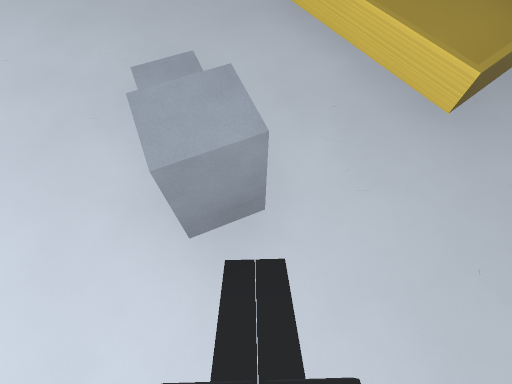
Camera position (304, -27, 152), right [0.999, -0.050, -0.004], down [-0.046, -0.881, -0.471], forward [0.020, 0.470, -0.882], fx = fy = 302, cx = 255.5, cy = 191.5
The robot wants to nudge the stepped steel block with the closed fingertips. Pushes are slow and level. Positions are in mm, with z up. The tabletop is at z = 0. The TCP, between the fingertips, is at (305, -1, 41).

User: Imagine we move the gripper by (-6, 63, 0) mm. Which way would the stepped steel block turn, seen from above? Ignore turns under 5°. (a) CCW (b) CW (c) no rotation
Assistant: a

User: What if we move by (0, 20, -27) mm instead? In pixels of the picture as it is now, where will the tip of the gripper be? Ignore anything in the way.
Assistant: (253, 242)
